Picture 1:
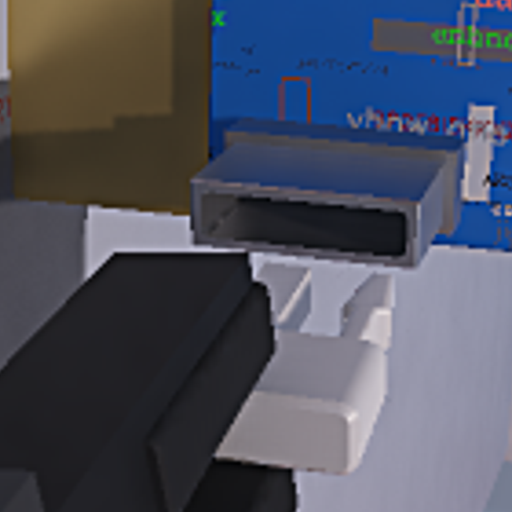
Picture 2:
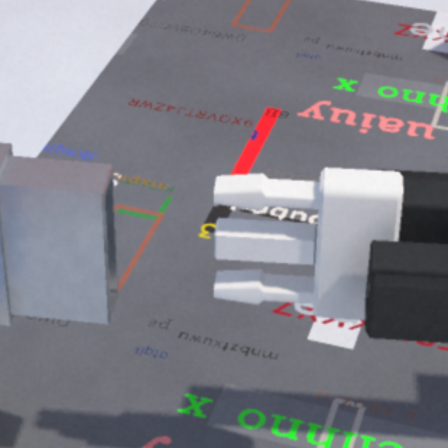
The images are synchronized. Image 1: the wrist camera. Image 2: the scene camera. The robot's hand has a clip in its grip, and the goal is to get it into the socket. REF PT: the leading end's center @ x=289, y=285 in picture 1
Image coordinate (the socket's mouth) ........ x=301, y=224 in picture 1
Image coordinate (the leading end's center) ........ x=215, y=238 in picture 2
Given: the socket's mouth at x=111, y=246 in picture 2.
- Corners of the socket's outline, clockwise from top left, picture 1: x=200, y=191, x=408, y=212, x=406, y=258, x=200, y=236
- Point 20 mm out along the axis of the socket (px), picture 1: x=266, y=266
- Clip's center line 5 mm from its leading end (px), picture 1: x=280, y=298
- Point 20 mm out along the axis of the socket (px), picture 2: x=195, y=254
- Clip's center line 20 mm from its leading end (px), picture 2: x=301, y=243
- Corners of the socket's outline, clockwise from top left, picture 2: x=112, y=175, x=117, y=292, x=111, y=313, x=105, y=195
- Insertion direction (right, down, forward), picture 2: [-0.99, -0.09, 0.11]
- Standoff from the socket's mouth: 25 mm
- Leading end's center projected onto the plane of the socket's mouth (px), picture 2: x=111, y=228
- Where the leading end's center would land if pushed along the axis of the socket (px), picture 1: x=330, y=231

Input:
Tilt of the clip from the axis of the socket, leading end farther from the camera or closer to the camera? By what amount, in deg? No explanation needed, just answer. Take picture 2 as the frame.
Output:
1° closer

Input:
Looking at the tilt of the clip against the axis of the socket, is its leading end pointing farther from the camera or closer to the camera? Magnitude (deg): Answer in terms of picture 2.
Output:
1° closer

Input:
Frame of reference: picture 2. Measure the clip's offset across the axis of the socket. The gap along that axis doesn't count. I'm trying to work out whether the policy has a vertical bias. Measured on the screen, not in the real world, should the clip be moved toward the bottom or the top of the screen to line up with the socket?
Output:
Bottom

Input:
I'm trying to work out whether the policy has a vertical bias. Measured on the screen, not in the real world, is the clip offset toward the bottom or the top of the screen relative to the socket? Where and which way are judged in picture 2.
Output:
Top

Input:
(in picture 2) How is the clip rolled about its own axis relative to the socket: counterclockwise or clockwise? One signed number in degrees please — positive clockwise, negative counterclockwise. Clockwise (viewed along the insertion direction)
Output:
1

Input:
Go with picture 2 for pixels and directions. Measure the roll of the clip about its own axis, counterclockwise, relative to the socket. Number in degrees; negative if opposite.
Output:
-1

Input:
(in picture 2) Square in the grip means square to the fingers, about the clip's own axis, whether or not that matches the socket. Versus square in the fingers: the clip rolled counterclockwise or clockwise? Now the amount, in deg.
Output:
7° clockwise

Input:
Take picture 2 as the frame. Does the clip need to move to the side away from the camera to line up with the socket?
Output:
Yes

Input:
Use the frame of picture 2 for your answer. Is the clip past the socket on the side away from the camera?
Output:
No

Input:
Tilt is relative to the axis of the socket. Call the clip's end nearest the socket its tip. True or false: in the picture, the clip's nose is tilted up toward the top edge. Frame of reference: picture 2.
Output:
False

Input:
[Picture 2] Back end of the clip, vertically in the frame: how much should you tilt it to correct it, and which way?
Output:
2°, down
